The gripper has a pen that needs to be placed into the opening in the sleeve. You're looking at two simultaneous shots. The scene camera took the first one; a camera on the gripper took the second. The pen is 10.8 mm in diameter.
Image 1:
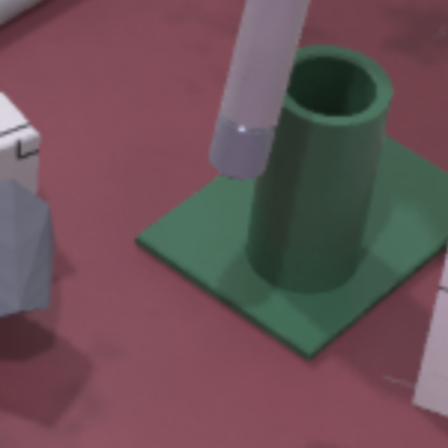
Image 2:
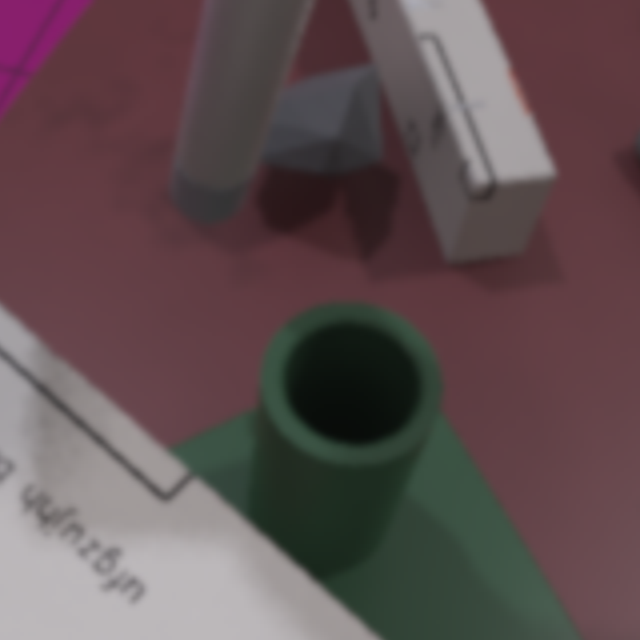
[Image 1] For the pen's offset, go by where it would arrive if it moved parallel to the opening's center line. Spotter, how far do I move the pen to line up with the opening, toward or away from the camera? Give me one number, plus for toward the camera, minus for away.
-30.3 mm
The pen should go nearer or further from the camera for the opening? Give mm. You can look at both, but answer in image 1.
Further, 30.3 mm.
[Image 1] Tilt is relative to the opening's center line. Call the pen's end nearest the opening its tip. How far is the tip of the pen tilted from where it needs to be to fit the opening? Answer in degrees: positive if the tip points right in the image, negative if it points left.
-5.1°
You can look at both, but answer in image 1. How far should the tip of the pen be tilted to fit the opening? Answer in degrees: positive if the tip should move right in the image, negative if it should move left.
+5.1°
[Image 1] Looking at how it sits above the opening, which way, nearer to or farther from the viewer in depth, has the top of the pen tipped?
Away from the viewer
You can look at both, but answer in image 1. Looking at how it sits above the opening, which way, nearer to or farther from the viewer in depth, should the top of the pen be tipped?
Toward the viewer
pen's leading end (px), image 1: (235, 166)
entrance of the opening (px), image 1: (331, 84)
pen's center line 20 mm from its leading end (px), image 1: (258, 75)
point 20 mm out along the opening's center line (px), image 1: (345, 4)
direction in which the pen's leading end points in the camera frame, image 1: [-0.19, 0.80, 0.56]
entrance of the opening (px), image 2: (352, 380)
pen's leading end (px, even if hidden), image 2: (207, 191)
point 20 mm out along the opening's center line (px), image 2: (372, 302)
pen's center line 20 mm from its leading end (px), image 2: (225, 120)
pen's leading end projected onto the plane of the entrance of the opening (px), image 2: (207, 200)
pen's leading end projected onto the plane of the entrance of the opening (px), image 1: (234, 175)
